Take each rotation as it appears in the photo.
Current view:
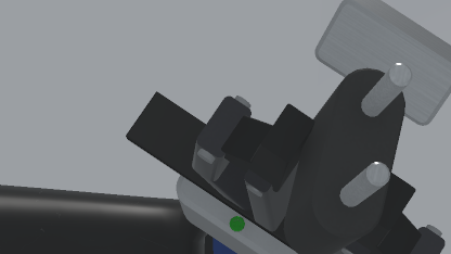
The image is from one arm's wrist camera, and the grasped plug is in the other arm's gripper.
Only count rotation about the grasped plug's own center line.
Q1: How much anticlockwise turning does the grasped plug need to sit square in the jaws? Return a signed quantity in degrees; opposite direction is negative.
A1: -19
